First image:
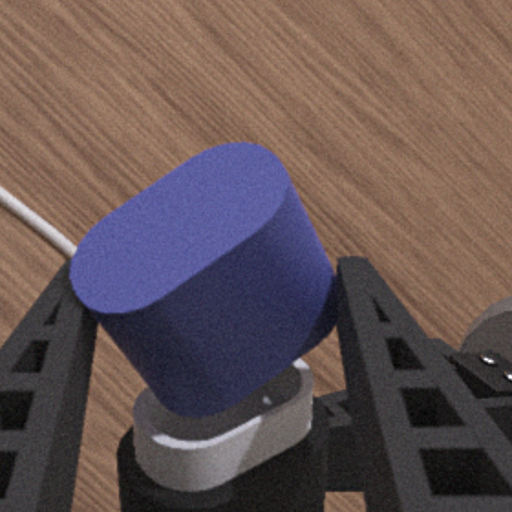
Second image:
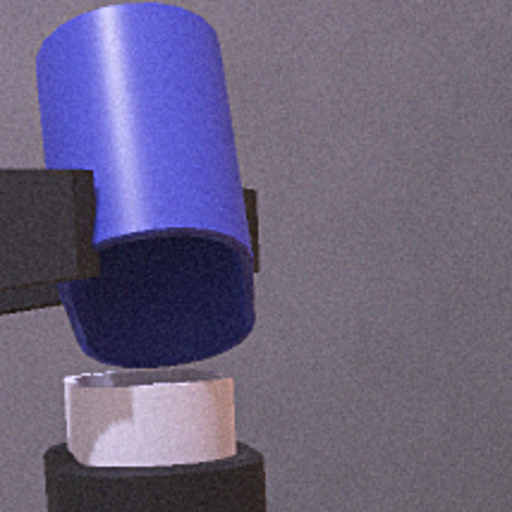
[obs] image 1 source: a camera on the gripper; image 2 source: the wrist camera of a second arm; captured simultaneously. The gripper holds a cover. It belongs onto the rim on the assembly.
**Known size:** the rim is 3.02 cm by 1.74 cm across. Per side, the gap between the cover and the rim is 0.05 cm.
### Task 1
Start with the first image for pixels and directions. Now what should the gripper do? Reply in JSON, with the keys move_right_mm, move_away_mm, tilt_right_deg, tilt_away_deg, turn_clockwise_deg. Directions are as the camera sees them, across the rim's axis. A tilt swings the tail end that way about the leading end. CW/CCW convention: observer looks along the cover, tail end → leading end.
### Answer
{"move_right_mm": -3.2, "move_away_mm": -4.5, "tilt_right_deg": 21, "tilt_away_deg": 17, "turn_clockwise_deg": -12}

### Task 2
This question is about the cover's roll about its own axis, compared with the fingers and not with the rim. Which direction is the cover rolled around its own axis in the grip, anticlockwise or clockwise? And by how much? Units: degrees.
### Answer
27.9° anticlockwise

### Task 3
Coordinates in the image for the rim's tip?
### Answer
(224, 392)

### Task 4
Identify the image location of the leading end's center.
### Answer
(245, 334)

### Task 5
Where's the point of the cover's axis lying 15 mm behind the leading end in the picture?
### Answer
(209, 276)

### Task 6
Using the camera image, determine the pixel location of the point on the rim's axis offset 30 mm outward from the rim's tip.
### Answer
(224, 225)

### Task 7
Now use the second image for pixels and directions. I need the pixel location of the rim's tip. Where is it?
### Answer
(144, 377)

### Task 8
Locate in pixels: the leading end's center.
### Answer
(161, 307)

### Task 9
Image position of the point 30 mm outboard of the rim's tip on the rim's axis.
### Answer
(128, 107)

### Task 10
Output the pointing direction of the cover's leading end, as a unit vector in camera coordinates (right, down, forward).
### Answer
[0.11, 0.94, -0.31]

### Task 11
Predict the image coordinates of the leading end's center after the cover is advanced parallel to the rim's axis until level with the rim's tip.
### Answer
(165, 378)

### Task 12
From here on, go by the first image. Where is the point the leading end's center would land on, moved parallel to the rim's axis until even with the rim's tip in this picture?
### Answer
(244, 374)

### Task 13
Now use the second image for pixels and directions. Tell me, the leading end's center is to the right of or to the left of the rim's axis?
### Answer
Right

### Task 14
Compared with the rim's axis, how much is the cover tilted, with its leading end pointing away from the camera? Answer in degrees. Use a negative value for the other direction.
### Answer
-26.6

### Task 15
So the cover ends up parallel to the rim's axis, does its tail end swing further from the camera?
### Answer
No
